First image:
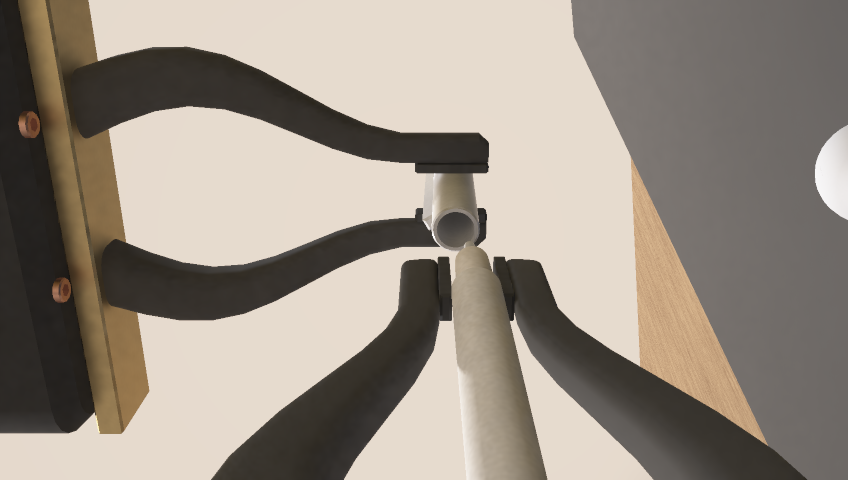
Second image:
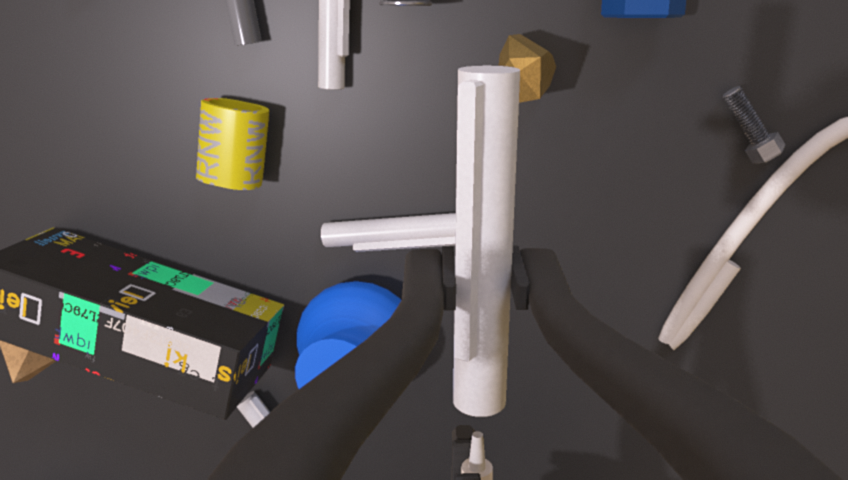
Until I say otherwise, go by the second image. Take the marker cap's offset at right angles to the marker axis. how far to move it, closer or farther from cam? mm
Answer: farther, 2 mm
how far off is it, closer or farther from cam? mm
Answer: closer, 2 mm
